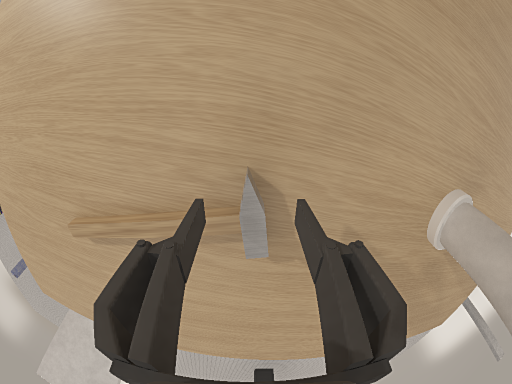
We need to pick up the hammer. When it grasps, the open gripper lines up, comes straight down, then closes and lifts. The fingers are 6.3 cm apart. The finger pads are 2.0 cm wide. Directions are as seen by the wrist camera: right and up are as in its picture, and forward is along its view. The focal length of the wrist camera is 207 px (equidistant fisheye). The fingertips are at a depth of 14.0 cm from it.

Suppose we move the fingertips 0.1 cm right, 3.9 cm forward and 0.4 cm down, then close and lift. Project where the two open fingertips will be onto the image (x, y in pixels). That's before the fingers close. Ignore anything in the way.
[216, 211] and [287, 211]

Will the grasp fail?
Yes
